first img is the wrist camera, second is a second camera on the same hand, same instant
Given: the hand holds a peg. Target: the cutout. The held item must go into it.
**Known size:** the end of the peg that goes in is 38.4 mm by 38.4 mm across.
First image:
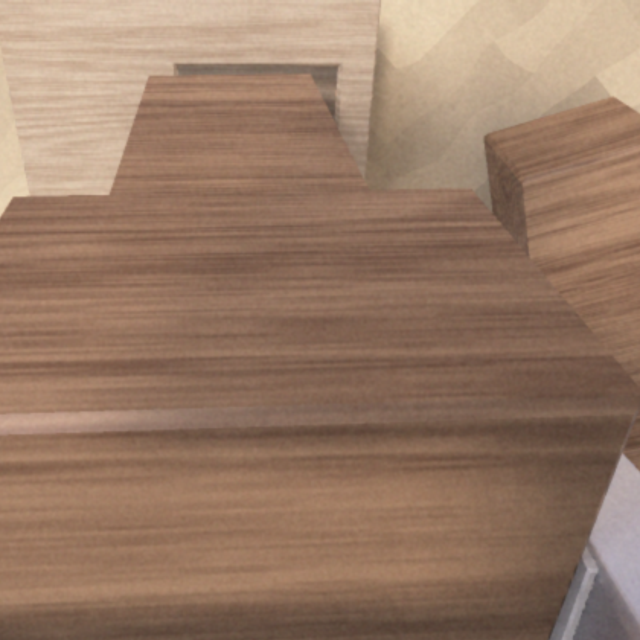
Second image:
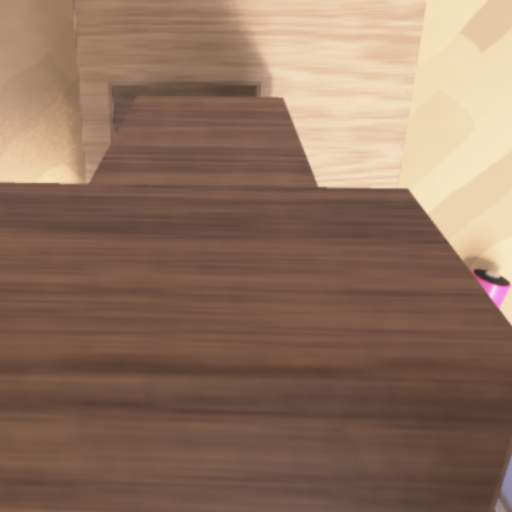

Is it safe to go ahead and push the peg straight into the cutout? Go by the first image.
Not yet. Swing the peg's rear end 3 degrees left, pivoting on its tip. Move the peg 6.8 mm right. Then push it straight in.
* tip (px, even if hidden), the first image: (231, 153)
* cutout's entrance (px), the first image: (257, 147)
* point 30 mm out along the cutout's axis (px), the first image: (258, 190)
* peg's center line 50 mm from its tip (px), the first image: (236, 233)
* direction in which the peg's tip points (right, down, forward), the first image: [-0.05, -0.57, 0.82]
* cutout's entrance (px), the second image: (184, 158)
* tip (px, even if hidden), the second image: (208, 167)
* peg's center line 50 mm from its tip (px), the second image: (204, 235)
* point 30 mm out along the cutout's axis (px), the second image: (184, 190)
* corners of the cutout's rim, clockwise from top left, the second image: (111, 86), (257, 86), (250, 224), (118, 224)
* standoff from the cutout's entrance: 6.5 mm
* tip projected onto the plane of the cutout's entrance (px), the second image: (207, 161)
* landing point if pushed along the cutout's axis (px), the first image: (232, 145)

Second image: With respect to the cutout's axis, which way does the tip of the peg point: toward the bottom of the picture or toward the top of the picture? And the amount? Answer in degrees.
up, 1 degree

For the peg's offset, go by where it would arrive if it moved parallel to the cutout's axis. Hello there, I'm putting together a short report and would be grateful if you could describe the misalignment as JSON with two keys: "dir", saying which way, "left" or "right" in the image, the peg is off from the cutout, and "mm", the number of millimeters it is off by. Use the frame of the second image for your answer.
{"dir": "right", "mm": 6.7}

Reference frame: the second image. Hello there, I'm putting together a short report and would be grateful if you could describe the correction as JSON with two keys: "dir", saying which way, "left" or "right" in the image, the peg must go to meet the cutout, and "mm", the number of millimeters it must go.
{"dir": "left", "mm": 6.7}
